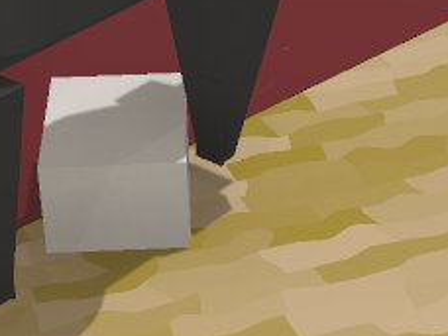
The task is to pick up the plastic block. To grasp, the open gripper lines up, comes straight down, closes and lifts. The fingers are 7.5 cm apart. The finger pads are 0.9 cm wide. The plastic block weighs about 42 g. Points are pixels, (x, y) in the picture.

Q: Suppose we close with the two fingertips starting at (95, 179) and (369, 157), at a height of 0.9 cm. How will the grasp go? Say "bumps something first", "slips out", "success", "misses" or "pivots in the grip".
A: bumps something first
